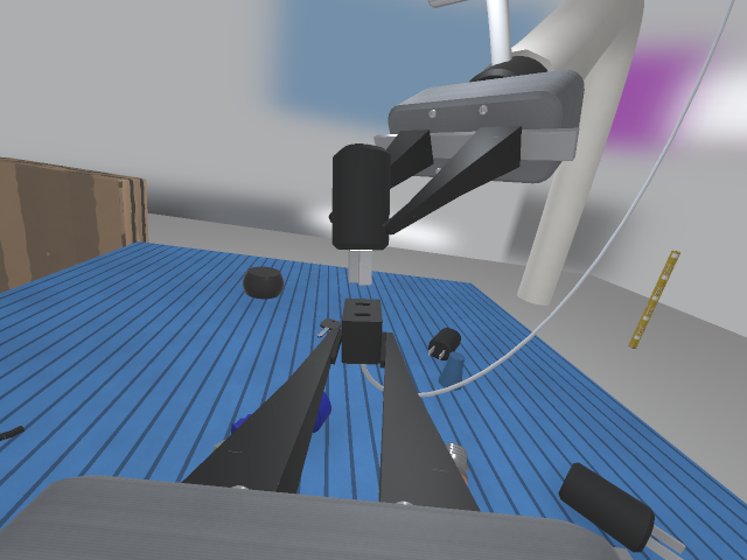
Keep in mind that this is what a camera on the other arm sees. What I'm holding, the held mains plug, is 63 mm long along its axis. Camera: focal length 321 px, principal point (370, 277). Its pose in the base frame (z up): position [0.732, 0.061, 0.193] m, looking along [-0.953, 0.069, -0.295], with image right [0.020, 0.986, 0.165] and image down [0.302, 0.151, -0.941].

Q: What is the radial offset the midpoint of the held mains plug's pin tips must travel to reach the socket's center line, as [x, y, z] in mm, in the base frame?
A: [0.2, 2.0, 0.2]

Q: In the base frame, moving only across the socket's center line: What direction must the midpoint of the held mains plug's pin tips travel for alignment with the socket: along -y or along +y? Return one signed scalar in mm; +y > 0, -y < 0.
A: +2.0

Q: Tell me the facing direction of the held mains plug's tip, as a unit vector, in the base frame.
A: [0.23, 0.14, -0.96]

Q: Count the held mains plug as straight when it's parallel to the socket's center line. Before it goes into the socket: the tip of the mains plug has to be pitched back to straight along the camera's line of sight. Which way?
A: Away from the lens

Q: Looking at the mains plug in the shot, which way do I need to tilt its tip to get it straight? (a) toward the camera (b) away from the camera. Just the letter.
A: b

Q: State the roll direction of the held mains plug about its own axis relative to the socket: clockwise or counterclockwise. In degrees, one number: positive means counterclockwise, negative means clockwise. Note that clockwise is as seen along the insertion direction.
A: +24

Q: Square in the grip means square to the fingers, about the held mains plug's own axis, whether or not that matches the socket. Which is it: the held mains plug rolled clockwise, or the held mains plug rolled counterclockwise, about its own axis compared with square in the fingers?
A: clockwise

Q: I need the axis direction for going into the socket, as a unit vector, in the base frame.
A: [-0.03, 0.12, -0.99]

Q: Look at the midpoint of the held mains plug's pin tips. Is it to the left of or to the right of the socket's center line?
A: left

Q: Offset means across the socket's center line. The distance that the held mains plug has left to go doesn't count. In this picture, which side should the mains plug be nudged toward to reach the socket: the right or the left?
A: It should be nudged toward the right.

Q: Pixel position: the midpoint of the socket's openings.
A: (362, 309)

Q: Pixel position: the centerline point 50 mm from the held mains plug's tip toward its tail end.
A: (361, 180)

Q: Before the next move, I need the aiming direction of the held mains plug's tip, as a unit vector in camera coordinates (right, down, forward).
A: [-0.02, 1.00, 0.07]

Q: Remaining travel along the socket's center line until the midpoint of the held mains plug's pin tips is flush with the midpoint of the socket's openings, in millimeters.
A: 13.6 mm

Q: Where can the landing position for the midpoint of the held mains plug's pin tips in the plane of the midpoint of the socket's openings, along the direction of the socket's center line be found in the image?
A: (358, 309)

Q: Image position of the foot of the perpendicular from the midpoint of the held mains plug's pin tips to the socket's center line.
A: (363, 284)
